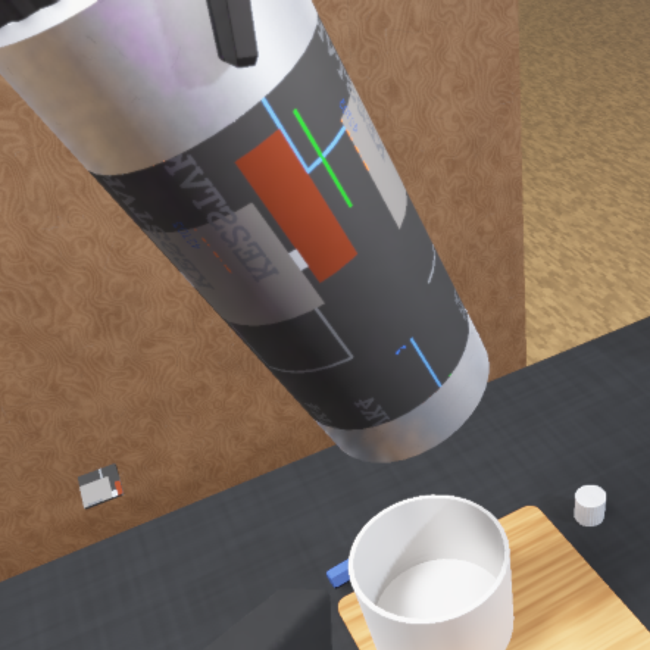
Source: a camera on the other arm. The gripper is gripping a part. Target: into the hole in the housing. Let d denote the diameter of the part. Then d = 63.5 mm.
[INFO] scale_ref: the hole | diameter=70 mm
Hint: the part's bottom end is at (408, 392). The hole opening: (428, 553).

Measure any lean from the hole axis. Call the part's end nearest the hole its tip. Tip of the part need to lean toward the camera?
Yes
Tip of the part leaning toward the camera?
No
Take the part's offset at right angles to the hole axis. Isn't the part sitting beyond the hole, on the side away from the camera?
Yes
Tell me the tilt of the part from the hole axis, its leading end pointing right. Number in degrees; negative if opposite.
+18
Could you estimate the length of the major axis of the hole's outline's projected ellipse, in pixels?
153 px
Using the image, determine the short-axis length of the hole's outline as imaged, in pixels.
119 px
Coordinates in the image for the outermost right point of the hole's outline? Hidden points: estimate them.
(502, 538)
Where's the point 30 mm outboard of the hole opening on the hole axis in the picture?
(419, 511)
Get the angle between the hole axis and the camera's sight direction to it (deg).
39°
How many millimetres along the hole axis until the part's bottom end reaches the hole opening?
90.6 mm
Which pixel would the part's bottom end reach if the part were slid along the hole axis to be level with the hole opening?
(438, 547)
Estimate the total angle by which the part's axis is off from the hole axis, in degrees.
19°
